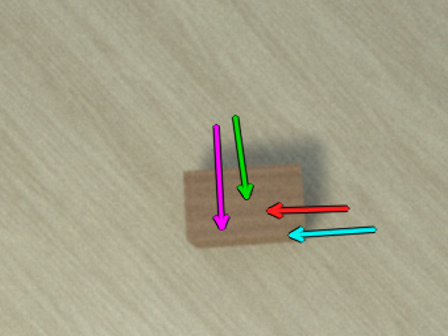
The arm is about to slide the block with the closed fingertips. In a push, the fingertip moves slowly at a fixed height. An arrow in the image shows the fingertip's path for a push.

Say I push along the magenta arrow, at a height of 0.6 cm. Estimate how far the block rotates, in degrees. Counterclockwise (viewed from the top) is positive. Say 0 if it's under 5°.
51
